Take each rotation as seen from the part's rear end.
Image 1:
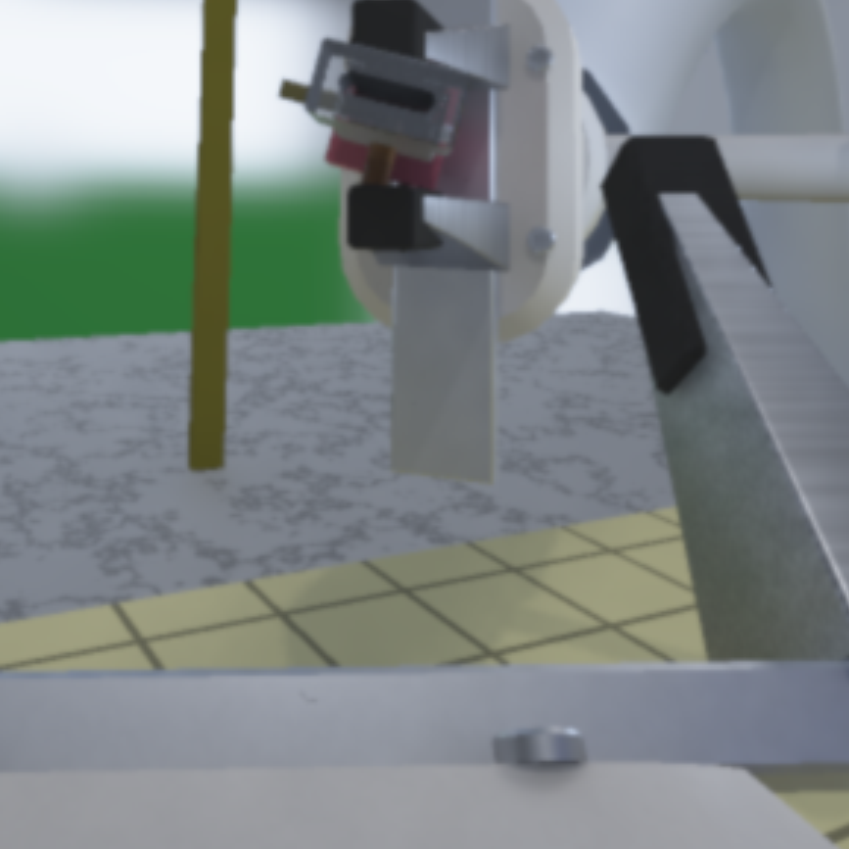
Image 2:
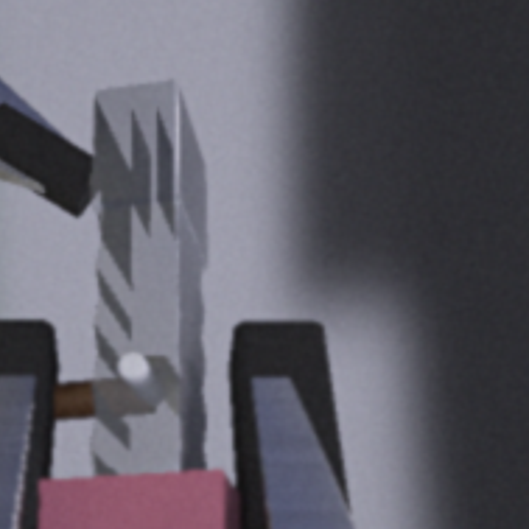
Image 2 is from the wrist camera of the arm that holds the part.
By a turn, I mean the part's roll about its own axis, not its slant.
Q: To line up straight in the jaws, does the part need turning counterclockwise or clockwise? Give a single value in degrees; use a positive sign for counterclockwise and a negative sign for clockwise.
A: -13.7
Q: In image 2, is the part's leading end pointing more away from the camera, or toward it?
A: away
